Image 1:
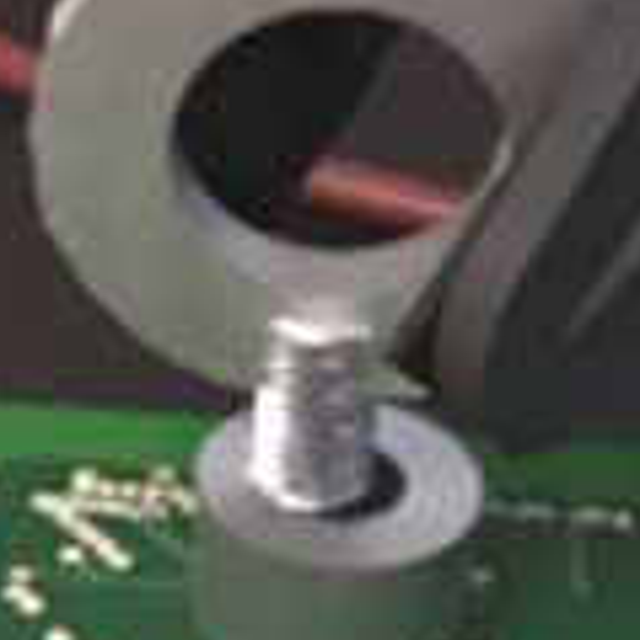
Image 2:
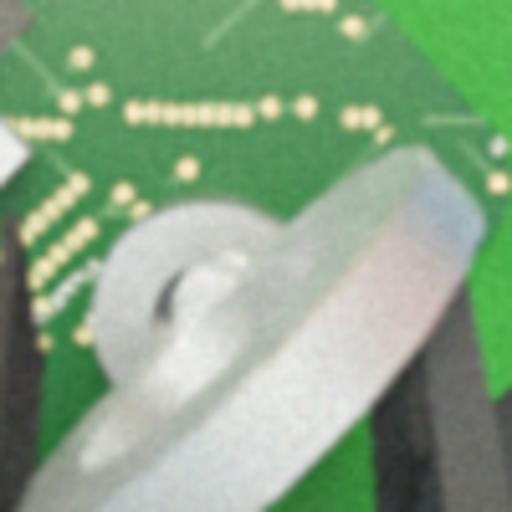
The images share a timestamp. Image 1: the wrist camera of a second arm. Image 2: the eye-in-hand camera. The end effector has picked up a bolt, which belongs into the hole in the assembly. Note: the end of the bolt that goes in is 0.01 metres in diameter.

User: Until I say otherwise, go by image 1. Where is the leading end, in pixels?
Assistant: (307, 473)

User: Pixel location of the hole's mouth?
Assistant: (337, 479)

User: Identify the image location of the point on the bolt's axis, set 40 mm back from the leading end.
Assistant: (347, 21)

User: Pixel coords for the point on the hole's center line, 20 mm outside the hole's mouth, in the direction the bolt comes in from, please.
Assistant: (355, 264)

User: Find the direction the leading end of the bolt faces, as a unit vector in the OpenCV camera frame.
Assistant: [0.00, 0.84, 0.55]

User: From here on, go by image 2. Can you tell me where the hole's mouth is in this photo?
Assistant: (208, 318)

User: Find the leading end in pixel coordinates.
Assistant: (228, 303)

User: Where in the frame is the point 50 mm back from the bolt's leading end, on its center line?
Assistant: (229, 456)

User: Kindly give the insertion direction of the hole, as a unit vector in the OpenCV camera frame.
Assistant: [0.00, 0.01, 1.00]

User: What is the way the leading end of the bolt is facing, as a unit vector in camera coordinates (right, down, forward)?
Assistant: [0.02, 0.01, 1.00]

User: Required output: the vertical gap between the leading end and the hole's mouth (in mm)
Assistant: 0.2 mm

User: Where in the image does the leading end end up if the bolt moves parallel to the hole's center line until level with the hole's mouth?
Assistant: (228, 303)

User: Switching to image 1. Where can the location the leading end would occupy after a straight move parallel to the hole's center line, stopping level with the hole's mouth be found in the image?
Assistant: (306, 475)

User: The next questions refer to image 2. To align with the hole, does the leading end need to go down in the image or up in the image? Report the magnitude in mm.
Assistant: Down, 1.5 mm

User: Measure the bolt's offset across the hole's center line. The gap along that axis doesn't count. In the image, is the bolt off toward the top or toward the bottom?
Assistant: Top

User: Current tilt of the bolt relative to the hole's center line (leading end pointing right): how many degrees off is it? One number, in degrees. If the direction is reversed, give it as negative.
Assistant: 1

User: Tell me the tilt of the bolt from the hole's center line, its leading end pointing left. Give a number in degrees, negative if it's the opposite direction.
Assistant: -1

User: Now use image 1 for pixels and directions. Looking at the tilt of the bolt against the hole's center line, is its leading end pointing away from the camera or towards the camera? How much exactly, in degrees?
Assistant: Away, 1°
